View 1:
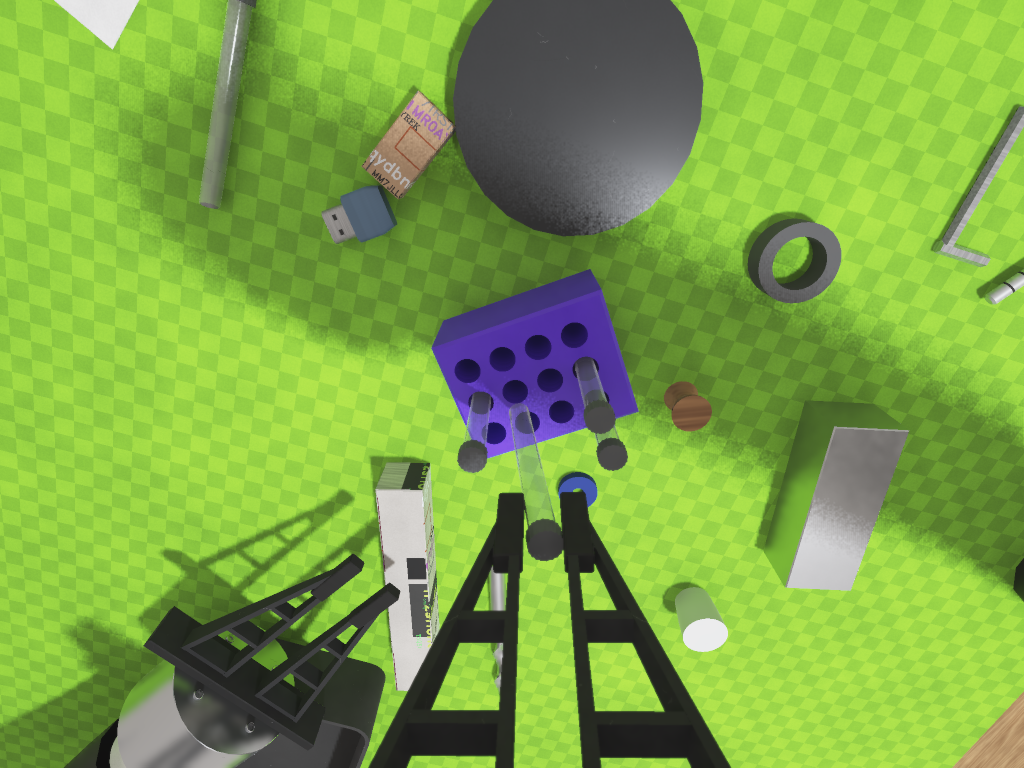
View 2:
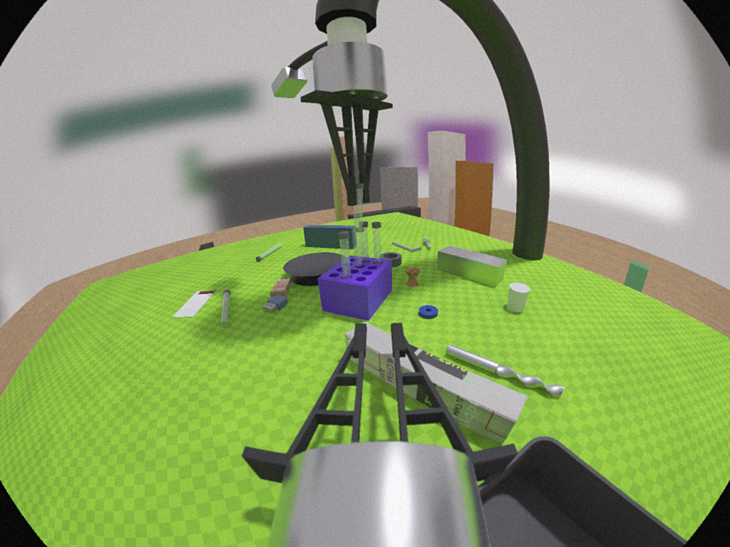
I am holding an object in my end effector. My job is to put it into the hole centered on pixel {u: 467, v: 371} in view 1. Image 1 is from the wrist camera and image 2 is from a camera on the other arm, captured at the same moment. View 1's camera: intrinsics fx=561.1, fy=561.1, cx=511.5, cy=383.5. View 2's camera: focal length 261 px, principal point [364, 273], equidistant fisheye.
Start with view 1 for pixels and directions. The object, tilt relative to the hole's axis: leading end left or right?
Left
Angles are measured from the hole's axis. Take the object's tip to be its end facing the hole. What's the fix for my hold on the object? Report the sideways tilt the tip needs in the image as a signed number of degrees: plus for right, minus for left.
5°
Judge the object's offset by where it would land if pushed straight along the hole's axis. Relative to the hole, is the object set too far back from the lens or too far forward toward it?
Too far back from the lens, 12.9 mm.
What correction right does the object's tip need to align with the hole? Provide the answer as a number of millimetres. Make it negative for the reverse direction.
-24.6
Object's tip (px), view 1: [518, 411]
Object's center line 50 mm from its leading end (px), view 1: [531, 471]
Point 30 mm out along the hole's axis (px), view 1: [460, 399]
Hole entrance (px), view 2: [334, 275]
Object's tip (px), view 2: [357, 265]
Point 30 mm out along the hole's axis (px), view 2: [331, 249]
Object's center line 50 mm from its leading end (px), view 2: [358, 221]
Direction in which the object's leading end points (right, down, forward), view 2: [-0.01, 0.94, 0.34]
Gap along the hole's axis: 8.2 mm
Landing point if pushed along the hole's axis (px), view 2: [358, 272]
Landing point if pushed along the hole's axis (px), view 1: [518, 403]
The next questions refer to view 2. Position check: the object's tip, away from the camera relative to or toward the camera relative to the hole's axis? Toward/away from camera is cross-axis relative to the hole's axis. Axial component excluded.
Away
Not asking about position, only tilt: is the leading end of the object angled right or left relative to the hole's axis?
Left
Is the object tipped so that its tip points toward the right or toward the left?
Its tip points toward the left.
